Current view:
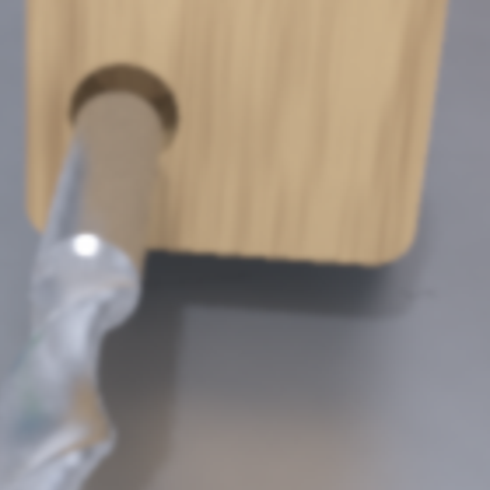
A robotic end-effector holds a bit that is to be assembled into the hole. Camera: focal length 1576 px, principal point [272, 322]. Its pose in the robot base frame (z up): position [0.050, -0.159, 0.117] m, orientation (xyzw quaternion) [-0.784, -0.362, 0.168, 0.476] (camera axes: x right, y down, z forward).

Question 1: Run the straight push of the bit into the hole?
Yes. It's lined up and straight, so guide it straight in.

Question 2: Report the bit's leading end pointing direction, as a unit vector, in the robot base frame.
[-0.73, 0.68, 0.00]

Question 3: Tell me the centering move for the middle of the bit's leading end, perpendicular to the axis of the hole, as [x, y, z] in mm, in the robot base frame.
[0.1, 0.1, -0.5]

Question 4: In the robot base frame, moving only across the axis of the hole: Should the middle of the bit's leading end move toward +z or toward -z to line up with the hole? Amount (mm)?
-z, 0.5 mm

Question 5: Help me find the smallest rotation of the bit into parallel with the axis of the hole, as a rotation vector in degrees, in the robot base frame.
[0, 0, 0]

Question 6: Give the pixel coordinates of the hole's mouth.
[124, 115]

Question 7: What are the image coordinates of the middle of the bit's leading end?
[119, 130]

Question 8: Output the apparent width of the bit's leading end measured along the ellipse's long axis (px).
71 px

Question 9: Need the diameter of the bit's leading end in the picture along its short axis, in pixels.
64 px

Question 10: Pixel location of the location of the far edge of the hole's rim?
[113, 165]

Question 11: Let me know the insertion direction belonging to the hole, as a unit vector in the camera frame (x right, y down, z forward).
[0.00, -0.49, 0.87]

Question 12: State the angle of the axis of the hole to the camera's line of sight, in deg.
23°

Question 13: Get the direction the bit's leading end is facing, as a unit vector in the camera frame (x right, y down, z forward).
[0.00, -0.49, 0.87]

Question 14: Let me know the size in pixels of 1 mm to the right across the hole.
7.4

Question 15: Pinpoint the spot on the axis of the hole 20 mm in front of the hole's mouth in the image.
[111, 176]

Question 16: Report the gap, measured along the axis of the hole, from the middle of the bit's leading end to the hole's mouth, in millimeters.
6.2 mm

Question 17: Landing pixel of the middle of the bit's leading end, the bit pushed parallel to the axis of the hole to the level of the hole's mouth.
[123, 112]

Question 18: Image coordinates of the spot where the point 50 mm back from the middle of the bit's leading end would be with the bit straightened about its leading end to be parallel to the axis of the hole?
[79, 313]
